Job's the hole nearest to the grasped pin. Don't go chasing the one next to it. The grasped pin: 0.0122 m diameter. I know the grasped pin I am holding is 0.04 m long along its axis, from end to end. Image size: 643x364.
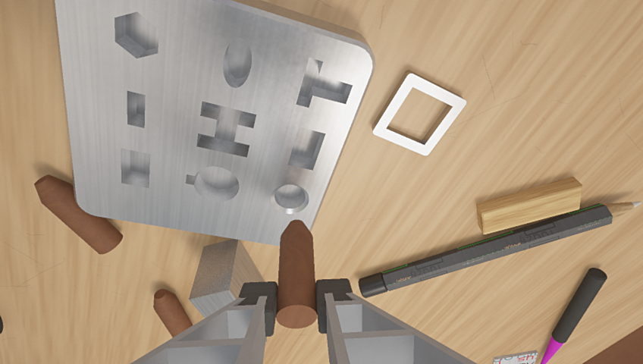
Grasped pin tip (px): x=296, y=225
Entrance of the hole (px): x=290, y=199
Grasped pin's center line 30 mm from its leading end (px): x=296, y=290
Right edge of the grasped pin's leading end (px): x=304, y=225
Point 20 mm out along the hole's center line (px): x=289, y=234
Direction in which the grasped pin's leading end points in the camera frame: [-0.07, -0.59, 0.81]
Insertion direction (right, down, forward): [-0.07, -0.59, 0.81]
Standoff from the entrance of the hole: 1.12 cm
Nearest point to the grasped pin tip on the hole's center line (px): x=289, y=218
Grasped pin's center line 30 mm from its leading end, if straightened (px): x=296, y=290
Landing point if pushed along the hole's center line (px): x=296, y=206

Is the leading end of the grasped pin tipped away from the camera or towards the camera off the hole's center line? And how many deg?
0.0°

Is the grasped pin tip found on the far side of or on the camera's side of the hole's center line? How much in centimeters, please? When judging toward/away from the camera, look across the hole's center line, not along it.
Far side, 0.38 cm

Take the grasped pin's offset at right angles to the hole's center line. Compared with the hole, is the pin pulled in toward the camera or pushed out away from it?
Pushed out

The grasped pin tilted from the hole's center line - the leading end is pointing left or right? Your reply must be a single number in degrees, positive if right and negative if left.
0.0
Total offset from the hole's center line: 0.47 cm
